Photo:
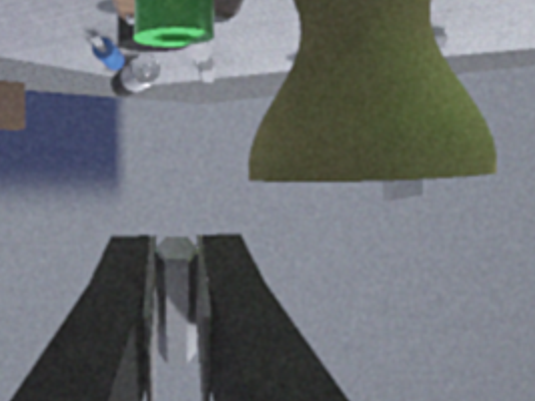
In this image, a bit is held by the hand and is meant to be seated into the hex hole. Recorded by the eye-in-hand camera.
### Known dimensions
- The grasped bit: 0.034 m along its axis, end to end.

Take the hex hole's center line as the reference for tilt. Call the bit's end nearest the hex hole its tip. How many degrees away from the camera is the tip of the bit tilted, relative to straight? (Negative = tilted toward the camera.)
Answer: -32°

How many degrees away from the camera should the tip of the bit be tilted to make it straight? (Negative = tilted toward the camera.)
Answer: 32°

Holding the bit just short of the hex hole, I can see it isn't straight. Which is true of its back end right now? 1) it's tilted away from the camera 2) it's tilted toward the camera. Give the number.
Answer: 1
